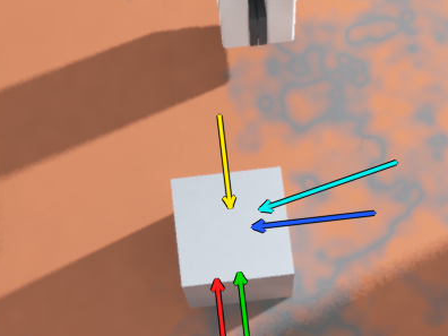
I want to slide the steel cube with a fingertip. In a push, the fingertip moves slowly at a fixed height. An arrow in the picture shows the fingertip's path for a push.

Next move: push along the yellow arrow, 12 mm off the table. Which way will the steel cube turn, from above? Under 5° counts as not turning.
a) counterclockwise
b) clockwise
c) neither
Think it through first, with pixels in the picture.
The push goes from [219, 116] to [230, 206].
In the picture, it goes mostly down.
The center of mass is at [233, 239].
The push's line passes through the center of mass.
Pushing down, through the center of mass, slides it with almost no turn.
Answer: c
